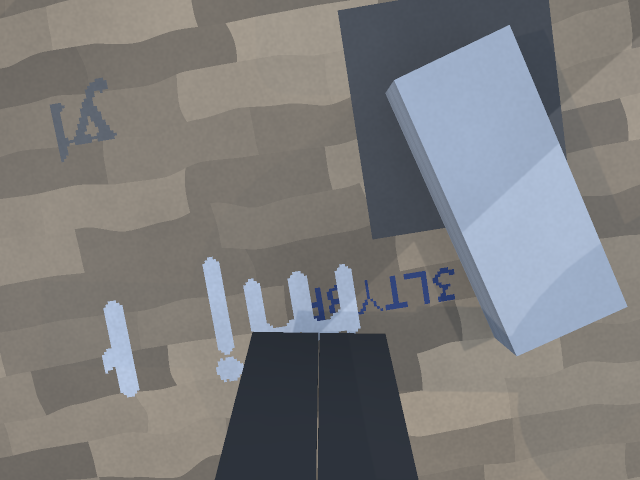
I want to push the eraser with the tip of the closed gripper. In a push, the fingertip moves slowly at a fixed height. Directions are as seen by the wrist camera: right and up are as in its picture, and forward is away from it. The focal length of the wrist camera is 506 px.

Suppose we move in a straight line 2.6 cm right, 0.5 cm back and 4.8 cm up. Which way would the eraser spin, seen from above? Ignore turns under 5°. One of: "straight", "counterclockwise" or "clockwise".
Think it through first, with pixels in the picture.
The push goes from (318, 357) to (459, 100).
In the picture, it goes mostly up.
The center of mass is at (501, 195).
The push's line passes left of the center of mass.
Pushing up, left of the center of mass, turns it clockwise.
Answer: clockwise
